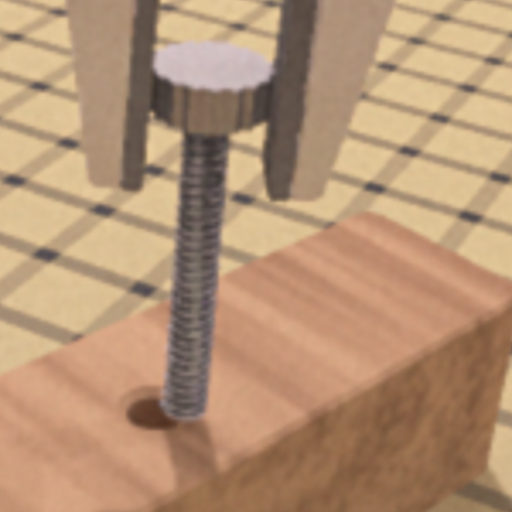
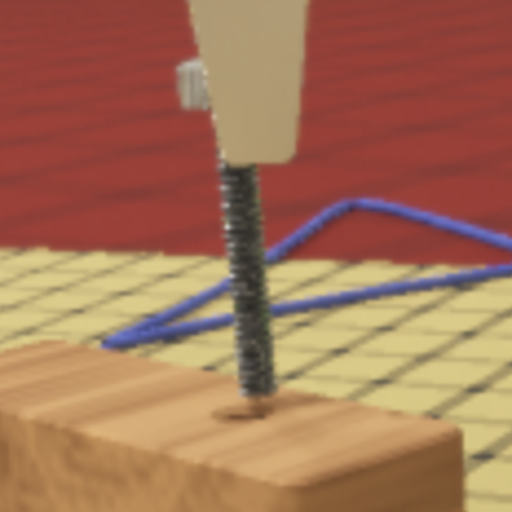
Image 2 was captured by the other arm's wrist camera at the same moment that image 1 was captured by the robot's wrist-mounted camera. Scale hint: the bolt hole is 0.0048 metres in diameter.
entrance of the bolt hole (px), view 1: (154, 407)
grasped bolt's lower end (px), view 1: (184, 409)
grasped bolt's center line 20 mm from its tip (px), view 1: (201, 203)
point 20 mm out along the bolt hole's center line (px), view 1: (171, 206)
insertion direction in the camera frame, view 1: [-0.08, 0.90, 0.44]
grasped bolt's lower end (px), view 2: (258, 393)
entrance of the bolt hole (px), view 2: (242, 412)
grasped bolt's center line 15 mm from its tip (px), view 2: (244, 241)
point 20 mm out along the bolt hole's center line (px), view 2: (226, 205)
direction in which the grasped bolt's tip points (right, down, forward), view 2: [0.10, 0.96, 0.26]
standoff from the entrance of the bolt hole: 1.1 mm
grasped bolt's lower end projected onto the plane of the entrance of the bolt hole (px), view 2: (259, 405)
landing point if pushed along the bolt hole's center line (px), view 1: (183, 419)
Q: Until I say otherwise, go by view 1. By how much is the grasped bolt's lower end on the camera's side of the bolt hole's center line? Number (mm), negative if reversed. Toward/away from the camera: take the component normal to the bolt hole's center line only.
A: 1.4
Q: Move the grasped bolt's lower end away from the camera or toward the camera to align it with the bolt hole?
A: away
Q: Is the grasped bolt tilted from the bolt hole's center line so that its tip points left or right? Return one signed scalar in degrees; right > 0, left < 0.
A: 1
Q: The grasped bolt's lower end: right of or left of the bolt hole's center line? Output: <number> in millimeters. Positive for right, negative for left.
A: 2.6
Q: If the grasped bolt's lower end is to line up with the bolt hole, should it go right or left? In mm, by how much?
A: left, 2.6 mm
